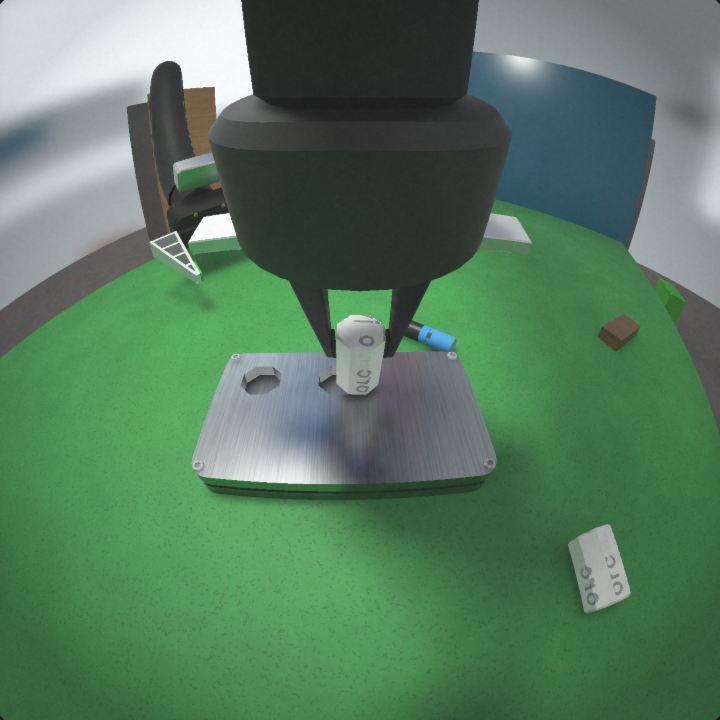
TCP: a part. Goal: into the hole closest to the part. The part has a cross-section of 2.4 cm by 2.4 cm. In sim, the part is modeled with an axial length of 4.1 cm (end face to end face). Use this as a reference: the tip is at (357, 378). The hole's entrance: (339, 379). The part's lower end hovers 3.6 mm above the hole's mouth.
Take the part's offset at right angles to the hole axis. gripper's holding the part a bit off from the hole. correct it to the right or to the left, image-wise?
to the left

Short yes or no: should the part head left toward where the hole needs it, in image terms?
Yes

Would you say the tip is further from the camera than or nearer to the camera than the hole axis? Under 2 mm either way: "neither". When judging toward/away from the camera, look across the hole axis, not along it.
Nearer

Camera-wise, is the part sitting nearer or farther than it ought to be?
nearer

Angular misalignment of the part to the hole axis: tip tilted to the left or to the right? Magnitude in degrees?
Left, 2°

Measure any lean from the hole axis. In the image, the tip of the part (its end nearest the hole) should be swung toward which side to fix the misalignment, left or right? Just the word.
right

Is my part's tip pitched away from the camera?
Yes.
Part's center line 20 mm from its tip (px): (359, 356)
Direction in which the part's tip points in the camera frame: [-0.05, 0.62, 0.78]
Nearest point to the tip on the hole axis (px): (339, 375)
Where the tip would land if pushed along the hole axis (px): (357, 382)
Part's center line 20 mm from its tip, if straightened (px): (357, 352)
